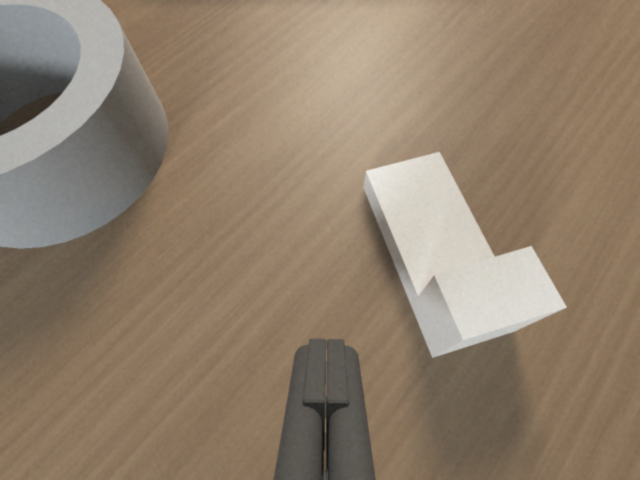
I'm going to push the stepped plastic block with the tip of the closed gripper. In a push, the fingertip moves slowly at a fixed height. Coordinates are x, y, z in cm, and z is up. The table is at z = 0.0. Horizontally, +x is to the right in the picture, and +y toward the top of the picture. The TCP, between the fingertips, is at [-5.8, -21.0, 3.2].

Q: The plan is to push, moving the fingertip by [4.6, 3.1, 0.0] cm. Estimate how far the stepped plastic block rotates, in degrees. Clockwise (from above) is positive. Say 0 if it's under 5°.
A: -21
